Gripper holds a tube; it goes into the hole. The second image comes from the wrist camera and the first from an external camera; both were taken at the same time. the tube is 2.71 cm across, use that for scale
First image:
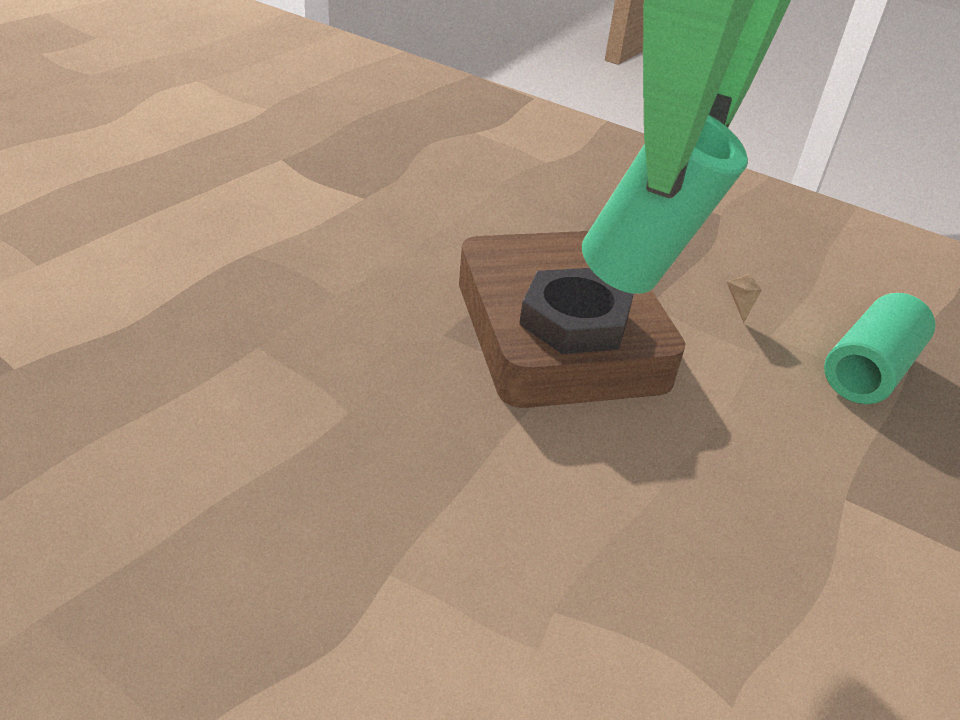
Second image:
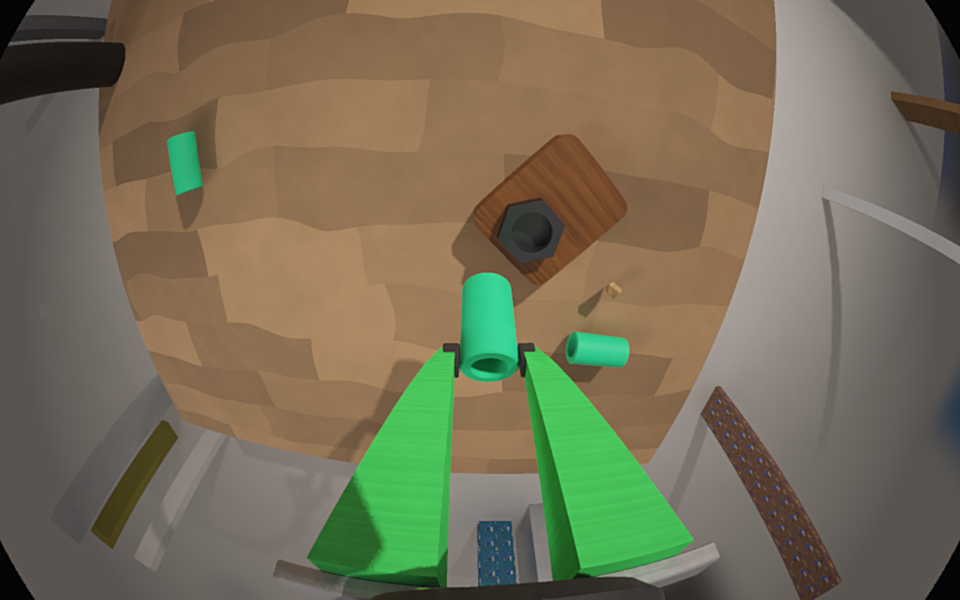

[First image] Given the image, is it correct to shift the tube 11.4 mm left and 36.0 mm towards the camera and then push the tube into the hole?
Not yet. That move goes the wrong way. Swing the tube's tail end 18 degrees left and 7 degrees away from the camera, pivoting on its tip. Move the tube 11.4 mm left and 36.0 mm away from the camera. Then push it straight in.
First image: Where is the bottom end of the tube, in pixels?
(620, 261)
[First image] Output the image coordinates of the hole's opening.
(579, 296)
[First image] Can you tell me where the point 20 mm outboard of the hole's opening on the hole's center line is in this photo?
(587, 252)
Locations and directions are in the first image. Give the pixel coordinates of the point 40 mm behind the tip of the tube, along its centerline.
(688, 164)
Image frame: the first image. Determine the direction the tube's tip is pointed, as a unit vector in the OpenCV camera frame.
[-0.36, 0.60, 0.71]
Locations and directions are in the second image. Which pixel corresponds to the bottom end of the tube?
(486, 291)
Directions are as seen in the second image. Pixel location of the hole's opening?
(532, 232)
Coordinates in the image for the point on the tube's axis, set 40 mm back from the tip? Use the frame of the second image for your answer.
(488, 351)
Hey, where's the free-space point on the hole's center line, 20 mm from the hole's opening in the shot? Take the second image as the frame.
(537, 242)
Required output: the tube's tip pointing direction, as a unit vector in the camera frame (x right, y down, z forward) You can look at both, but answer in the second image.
[-0.01, -0.72, 0.69]
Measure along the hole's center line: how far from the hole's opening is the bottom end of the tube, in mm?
40.4 mm
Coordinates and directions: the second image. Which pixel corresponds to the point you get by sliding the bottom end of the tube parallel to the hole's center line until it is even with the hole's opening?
(484, 264)
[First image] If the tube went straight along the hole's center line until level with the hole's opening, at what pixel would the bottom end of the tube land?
(598, 359)
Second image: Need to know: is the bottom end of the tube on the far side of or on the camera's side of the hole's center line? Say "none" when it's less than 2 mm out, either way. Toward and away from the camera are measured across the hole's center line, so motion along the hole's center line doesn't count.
Far side
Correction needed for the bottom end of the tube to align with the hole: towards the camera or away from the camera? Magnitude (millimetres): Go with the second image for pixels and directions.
Towards, 11.4 mm
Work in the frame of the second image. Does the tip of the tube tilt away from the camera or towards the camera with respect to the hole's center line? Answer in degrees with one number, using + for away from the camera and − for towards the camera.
-18
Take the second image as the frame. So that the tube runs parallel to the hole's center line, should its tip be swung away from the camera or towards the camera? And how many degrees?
Away, 18 degrees
